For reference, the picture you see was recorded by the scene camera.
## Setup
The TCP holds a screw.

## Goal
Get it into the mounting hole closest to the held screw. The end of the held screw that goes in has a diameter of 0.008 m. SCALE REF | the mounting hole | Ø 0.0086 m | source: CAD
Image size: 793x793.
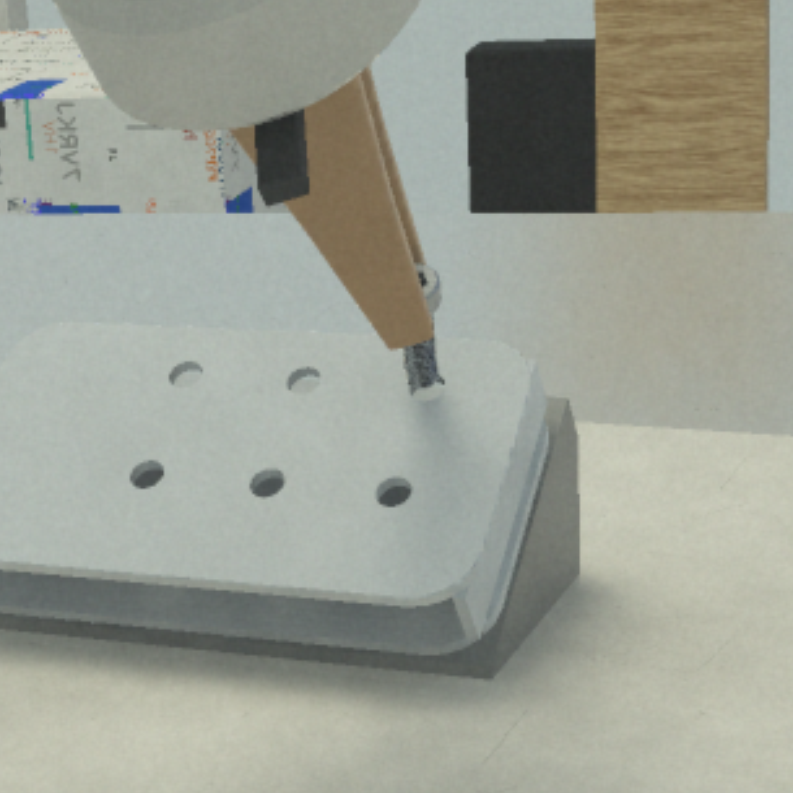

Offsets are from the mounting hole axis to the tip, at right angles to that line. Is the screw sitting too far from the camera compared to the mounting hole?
Yes
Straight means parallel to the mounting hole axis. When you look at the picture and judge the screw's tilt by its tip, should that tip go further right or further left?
The tip should go further right.
